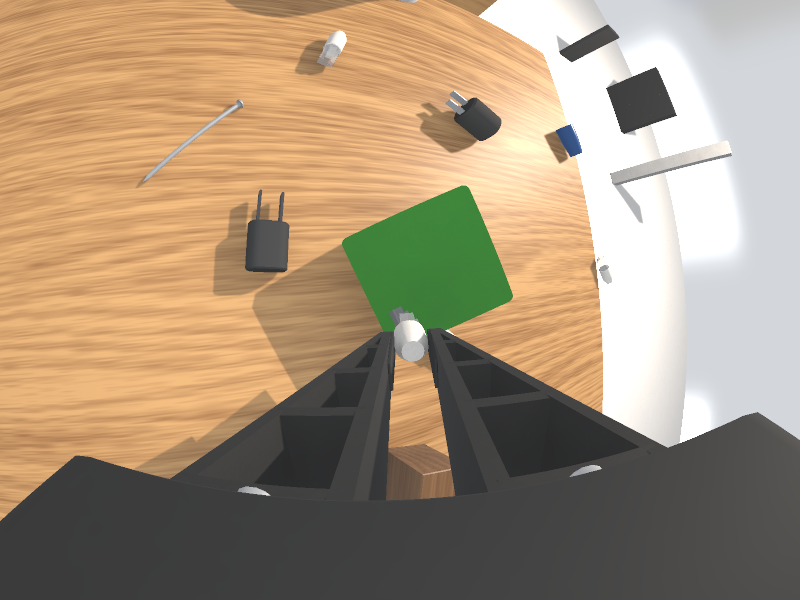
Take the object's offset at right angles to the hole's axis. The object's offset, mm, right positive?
4 mm

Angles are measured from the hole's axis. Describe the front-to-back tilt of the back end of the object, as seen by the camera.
Leaning away from the camera

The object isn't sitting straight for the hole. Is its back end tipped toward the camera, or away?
Away

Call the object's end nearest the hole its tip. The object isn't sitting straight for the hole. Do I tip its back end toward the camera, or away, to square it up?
Toward

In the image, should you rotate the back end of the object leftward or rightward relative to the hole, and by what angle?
Leftward, 3°

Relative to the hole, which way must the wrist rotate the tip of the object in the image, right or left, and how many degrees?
Right, 3 degrees

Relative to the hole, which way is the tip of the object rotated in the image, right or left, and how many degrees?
Left, 3 degrees

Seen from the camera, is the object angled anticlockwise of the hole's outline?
No

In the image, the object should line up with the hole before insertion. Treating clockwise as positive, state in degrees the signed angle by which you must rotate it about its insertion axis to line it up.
-21°

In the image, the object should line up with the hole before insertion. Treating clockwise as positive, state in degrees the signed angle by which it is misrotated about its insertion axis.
+21°
